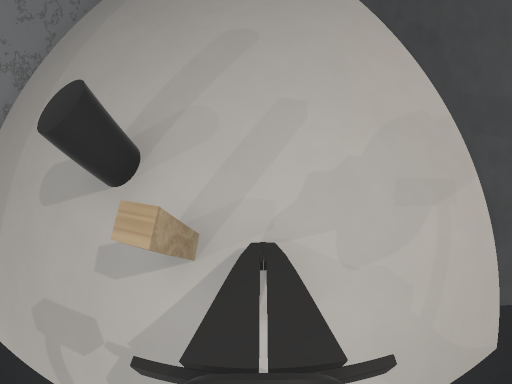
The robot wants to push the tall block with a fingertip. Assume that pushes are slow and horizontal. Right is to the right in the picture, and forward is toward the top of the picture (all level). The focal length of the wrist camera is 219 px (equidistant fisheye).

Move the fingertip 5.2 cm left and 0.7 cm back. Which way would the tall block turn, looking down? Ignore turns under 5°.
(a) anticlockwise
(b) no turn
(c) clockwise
c

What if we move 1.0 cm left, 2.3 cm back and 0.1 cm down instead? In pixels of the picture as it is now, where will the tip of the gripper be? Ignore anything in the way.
[248, 280]

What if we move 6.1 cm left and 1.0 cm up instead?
[171, 242]

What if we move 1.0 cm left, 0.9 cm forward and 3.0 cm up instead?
[244, 222]

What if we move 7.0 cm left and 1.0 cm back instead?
[164, 256]

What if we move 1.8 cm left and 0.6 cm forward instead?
[236, 237]
